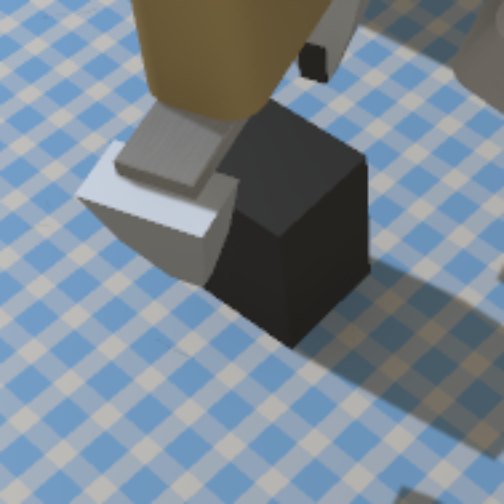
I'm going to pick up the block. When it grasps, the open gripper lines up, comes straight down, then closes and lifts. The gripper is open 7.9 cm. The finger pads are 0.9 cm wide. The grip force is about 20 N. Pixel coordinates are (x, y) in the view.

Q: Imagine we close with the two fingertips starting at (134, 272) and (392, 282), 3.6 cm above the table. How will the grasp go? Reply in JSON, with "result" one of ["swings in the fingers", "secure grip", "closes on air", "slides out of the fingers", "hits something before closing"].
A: {"result": "slides out of the fingers"}
